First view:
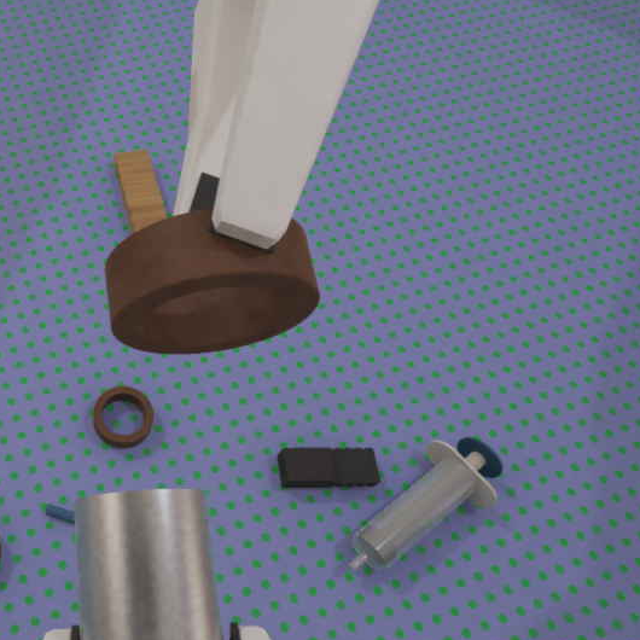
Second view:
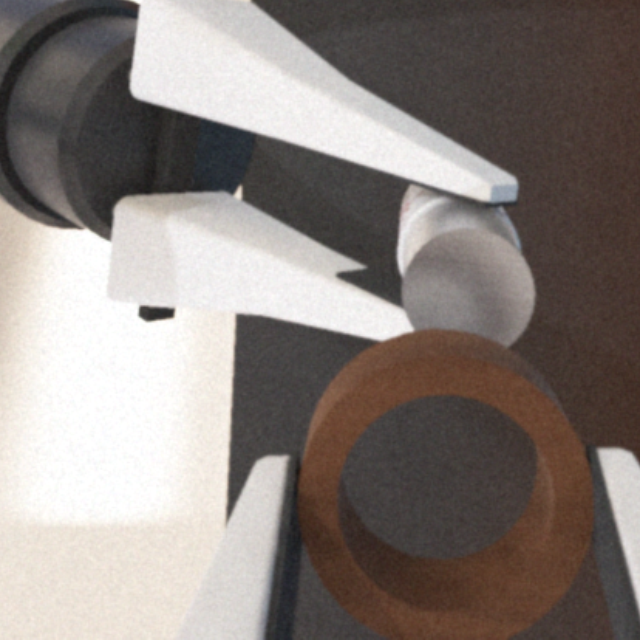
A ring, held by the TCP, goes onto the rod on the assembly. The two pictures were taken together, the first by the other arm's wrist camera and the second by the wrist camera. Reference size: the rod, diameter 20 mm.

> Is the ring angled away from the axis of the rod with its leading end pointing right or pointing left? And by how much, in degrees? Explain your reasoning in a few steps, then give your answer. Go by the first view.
Leading end at [213, 319]
10 mm back along its center line: [204, 263]
If it were straight, that would be at [206, 262]
The difference has a component of 1.8 px left
At about 6.2 px/mm, that's 1.8 / 6.2 = 0.3 mm
Its rear end leans asin(0.3 / 10) = 2° that way, so its leading end points right
Answer: Right, 2°
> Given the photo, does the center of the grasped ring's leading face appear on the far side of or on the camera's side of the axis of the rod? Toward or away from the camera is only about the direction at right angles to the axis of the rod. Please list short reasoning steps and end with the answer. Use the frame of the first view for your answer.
The first view: leading end at [213, 319], rod at [139, 497]
The second view: leading end at [438, 461], rod at [468, 293]
Let g be the gap along the axis, d the offset away from the first view's camera, and s the offset to the right in the first view
s ≈ 14.3 mm
In the first view it looks 26.5 mm out along the axis: 1.0 g - 0.1 d + 0.01 s = 26.5
In the second view it looks -8.0 mm across the axis (right is positive): 0.9 d - 0.43 s = -8.0
Solving: g = 26.2 mm, d = -2.1 mm
Answer: Camera's side
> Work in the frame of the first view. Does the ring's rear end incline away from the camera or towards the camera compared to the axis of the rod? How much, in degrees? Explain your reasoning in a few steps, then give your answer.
Leading end at [213, 319]
10 mm back along its center line: [204, 263]
If it were straight, that would be at [206, 262]
The difference has a component of 0.8 px away from the camera
At about 2.53 px/mm, that's 0.8 / 2.53 = 0.3 mm
Its rear end leans asin(0.3 / 10) = 2° that way, so its leading end points towards the camera
Answer: Away, 2°
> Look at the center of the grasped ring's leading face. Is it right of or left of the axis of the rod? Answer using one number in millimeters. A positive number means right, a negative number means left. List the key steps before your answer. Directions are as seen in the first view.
Leading end at [213, 319], rod at [139, 497]
Gap along the axis ≈ 26.3 mm
Pushed straight on, it lands at [236, 488]
Its miss has a component of 97.4 px right
Scale that way ≈ 6.79 px/mm
Offset = 97.4 / 6.79 = 14.3 mm
Answer: 14.3
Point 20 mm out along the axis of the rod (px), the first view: [128, 370]
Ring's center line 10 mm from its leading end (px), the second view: [444, 500]
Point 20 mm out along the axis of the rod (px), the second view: [477, 335]
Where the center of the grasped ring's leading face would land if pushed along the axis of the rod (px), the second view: [433, 382]
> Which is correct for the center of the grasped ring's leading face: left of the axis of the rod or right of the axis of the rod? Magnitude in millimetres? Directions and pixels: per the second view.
Left, 6.9 mm
